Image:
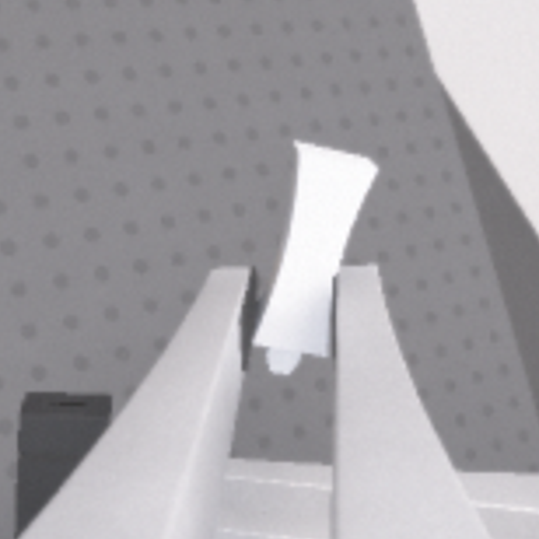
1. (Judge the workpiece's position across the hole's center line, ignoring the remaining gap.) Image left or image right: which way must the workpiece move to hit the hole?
Image left

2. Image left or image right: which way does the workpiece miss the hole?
Image right

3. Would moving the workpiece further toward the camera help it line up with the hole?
No

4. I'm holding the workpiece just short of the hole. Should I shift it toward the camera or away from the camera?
I should shift it away from the camera.

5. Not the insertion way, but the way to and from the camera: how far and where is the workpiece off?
5.0 mm too close to the camera

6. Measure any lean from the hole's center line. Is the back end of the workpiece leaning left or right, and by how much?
Right, 8°

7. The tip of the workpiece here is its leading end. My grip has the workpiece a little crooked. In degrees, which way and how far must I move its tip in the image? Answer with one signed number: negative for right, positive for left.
-8°

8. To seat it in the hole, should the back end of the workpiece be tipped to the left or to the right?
left
